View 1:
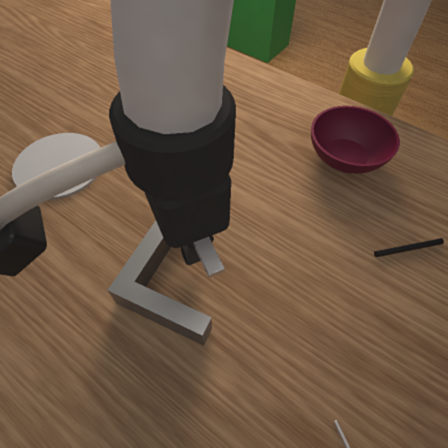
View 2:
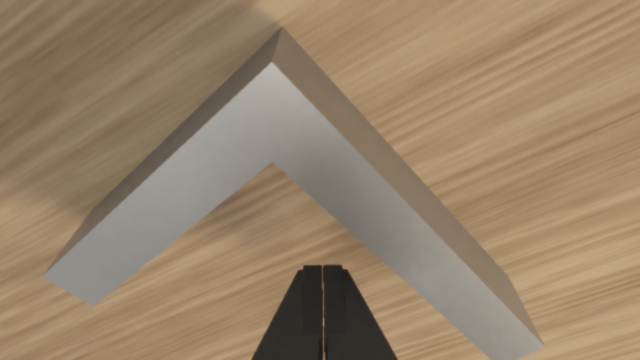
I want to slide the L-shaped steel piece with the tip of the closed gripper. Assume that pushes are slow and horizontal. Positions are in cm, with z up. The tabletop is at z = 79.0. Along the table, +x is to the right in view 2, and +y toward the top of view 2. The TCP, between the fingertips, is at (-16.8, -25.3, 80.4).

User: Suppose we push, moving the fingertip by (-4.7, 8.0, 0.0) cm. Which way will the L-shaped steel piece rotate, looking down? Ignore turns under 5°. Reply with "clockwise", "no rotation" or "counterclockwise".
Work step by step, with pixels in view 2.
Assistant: The push goes from (322, 282) to (119, 37).
In view 2, it goes mostly up.
The center of mass is at (317, 208).
The push's line passes left of the center of mass.
Pushing up, left of the center of mass, turns it clockwise.
Answer: clockwise

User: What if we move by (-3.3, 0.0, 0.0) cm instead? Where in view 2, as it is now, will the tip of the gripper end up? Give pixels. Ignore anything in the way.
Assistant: (224, 282)
